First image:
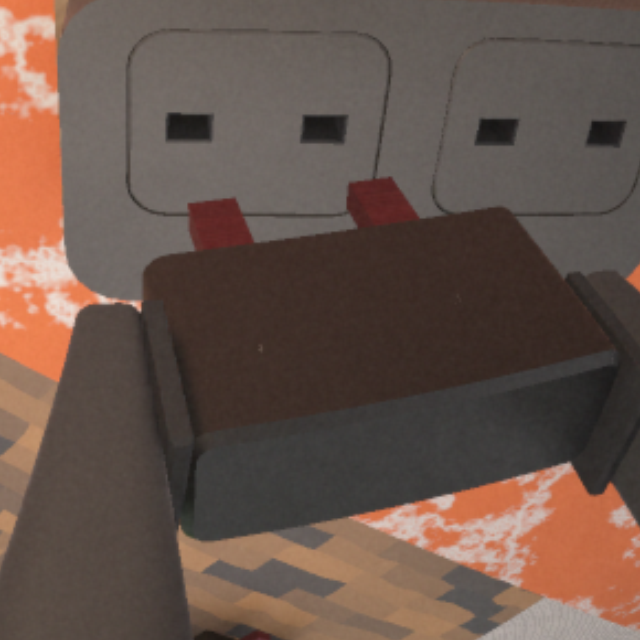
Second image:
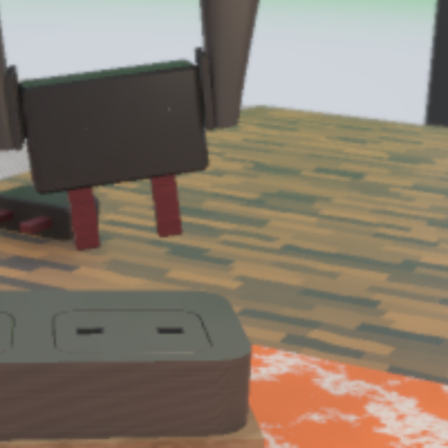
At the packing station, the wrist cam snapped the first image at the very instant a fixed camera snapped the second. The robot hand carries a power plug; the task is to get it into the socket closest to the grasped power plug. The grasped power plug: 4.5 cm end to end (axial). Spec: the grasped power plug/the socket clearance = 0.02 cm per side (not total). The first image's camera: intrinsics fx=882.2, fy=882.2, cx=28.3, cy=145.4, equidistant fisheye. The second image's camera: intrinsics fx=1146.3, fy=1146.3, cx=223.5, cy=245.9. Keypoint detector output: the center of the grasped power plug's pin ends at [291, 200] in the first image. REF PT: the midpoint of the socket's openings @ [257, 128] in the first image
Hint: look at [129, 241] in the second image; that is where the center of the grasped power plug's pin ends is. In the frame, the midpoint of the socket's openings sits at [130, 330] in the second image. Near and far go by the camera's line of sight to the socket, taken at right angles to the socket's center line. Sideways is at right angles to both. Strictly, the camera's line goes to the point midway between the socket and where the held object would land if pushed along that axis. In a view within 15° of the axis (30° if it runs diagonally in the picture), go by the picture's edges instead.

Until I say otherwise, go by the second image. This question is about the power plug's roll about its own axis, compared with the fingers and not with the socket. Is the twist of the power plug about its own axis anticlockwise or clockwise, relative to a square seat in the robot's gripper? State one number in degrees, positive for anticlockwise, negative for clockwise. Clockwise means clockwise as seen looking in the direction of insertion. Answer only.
+6

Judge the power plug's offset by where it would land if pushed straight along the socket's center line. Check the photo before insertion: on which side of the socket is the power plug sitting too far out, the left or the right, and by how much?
The left, 1 mm

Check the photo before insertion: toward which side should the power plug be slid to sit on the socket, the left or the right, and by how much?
The right, 1 mm

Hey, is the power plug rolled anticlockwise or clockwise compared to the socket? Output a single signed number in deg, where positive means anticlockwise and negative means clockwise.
+3

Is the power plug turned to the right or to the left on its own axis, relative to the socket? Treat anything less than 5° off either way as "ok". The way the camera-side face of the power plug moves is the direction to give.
ok

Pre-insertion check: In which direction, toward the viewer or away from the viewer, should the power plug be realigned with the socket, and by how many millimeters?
Away from the viewer, 4 mm

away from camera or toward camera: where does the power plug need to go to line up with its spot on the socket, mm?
away from camera, 4 mm

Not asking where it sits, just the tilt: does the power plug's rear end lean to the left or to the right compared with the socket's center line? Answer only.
left

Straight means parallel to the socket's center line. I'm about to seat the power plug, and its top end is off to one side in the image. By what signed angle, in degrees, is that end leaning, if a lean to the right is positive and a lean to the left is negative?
-9°
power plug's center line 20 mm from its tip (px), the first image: [339, 296]
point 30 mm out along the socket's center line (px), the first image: [282, 237]
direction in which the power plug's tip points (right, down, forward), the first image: [-0.04, -0.50, 0.87]
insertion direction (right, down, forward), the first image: [0.11, -0.49, 0.86]
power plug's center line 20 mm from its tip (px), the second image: [119, 168]
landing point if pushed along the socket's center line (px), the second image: [126, 335]
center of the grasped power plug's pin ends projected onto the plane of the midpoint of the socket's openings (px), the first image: [267, 109]

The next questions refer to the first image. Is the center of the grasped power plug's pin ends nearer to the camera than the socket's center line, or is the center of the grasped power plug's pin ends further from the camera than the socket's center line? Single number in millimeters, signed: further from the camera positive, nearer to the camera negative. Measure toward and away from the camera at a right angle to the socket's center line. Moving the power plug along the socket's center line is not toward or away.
-3
